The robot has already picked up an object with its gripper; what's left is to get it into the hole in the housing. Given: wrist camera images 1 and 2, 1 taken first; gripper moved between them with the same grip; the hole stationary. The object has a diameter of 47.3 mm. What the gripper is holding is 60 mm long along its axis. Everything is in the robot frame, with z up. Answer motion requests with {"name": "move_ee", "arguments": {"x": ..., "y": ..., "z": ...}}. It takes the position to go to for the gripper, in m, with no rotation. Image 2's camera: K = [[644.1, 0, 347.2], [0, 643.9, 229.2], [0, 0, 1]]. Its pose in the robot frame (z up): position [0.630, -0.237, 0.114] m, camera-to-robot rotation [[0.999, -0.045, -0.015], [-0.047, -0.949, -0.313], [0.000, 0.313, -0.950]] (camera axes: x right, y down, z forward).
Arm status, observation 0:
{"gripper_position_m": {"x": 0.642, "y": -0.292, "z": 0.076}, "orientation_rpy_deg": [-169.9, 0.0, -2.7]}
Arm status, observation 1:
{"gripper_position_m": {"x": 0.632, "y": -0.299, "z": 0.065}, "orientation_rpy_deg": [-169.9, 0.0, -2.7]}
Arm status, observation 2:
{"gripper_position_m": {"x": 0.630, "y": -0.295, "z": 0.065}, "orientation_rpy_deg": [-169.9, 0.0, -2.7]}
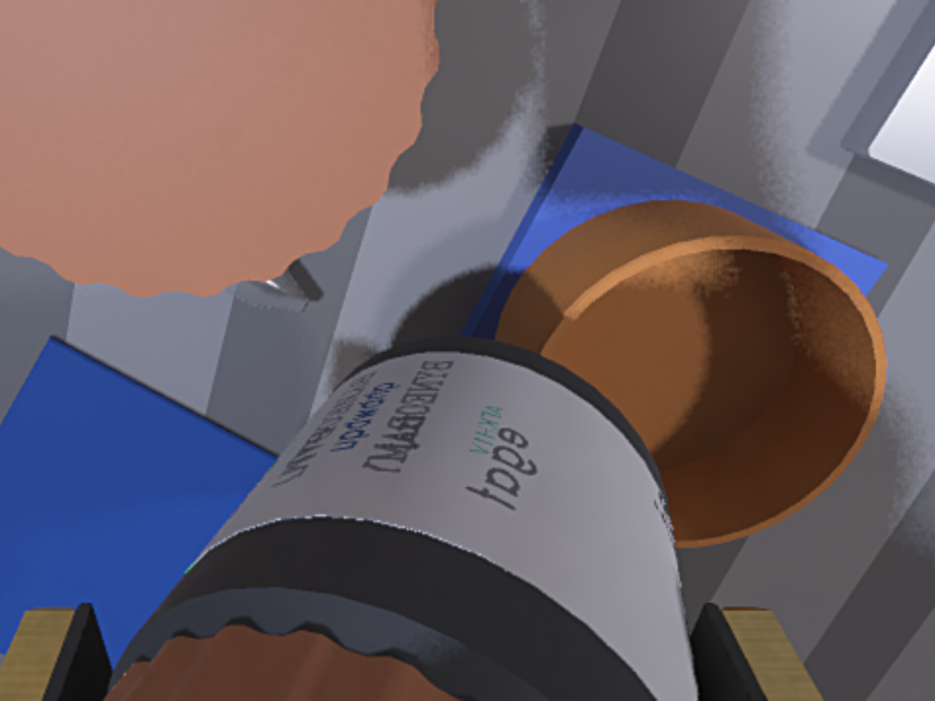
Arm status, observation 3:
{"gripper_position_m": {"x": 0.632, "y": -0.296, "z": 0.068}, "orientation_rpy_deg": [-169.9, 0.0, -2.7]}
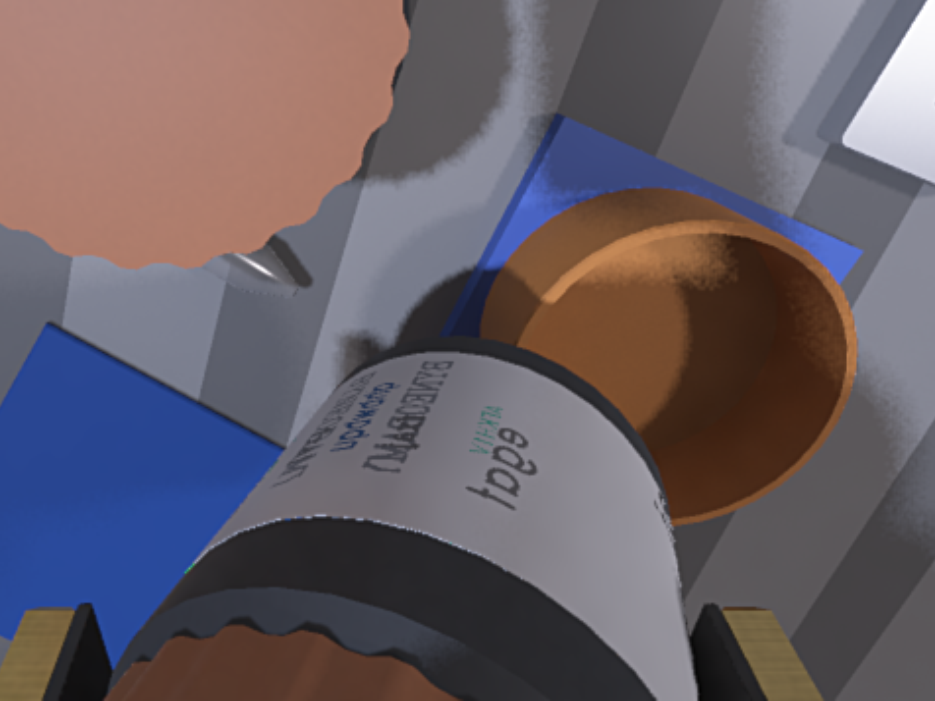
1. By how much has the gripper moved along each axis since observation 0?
{"x": -0.010, "y": -0.004, "z": -0.008}
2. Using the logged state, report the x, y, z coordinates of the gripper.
{"x": 0.632, "y": -0.296, "z": 0.068}
